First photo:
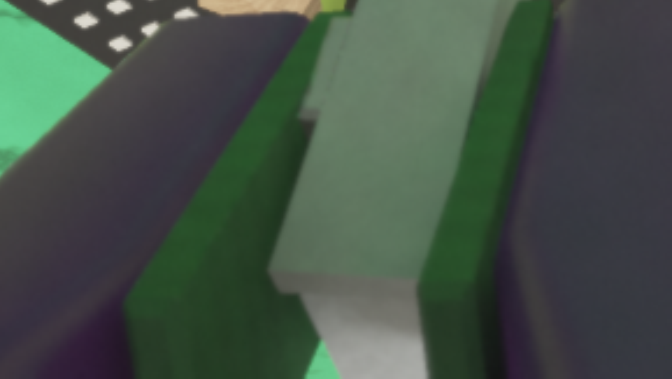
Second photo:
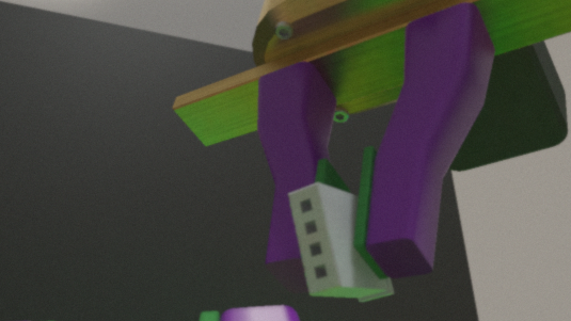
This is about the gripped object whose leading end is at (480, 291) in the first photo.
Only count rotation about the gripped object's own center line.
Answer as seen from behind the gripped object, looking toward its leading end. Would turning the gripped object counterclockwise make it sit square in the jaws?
Yes

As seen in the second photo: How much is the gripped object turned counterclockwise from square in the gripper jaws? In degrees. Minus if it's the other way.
6

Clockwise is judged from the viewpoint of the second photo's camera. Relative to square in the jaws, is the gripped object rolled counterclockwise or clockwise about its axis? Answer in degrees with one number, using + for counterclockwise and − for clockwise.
6

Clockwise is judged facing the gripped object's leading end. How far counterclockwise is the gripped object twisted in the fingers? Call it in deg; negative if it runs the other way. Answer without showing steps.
6
